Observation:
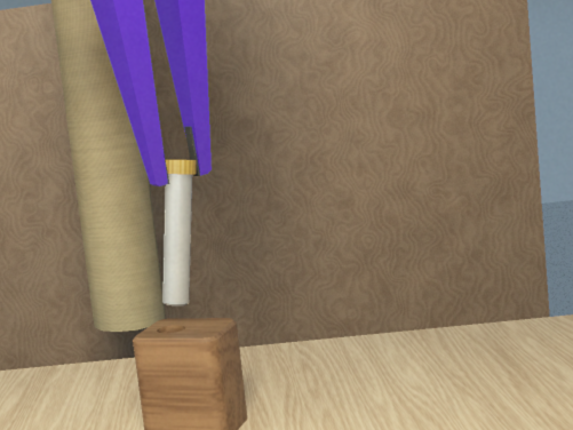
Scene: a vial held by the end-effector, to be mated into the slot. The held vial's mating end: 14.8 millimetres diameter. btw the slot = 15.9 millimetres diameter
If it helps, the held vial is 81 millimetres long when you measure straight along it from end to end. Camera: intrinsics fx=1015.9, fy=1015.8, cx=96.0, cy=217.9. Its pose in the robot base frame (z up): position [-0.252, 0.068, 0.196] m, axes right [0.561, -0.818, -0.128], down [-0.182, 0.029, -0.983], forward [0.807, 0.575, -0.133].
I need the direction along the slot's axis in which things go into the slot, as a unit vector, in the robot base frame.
[0.00, 0.00, -1.00]
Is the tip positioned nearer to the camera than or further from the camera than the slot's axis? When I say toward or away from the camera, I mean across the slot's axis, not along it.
further
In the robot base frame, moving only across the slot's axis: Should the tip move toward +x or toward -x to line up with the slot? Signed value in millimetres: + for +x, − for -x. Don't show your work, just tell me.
-15.9
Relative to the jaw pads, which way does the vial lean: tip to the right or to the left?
left
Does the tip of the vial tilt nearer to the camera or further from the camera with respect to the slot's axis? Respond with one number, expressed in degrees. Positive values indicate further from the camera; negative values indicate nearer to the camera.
-4
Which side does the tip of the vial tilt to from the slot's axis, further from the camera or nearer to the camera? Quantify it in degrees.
nearer, 4°
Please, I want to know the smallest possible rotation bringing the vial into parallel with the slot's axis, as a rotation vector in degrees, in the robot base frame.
[-5, -7, 0]
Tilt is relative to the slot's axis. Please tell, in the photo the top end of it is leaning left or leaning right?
right
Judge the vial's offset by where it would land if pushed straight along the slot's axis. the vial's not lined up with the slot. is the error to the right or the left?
to the right
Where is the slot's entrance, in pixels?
(171, 329)
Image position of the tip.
(175, 303)
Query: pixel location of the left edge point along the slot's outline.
(156, 330)
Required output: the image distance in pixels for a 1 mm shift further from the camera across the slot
0.5
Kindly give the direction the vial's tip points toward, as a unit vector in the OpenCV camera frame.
[-0.02, 1.00, 0.08]
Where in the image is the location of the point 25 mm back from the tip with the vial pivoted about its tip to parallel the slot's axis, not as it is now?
(170, 260)
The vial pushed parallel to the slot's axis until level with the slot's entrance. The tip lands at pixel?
(178, 321)
